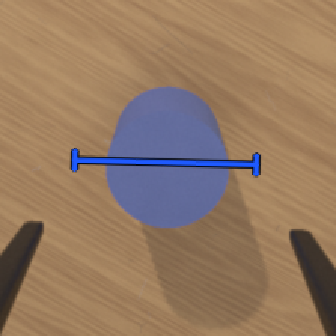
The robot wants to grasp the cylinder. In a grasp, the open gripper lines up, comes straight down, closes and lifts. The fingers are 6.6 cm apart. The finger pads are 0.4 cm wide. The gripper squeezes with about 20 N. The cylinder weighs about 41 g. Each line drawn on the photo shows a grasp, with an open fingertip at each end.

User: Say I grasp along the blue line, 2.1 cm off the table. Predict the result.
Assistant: It's held firmly, and lifts cleanly.
